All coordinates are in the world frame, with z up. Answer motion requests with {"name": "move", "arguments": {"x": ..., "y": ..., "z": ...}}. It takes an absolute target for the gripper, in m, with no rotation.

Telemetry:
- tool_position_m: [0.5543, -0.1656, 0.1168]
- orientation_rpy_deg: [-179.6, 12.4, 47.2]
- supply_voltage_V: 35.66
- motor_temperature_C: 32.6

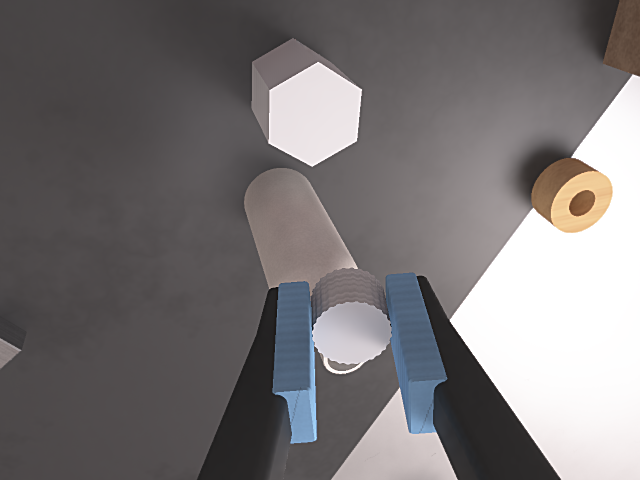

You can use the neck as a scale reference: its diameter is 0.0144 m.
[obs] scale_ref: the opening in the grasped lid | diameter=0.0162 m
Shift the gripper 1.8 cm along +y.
{"name": "move", "arguments": {"x": 0.5543, "y": -0.1476, "z": 0.1168}}
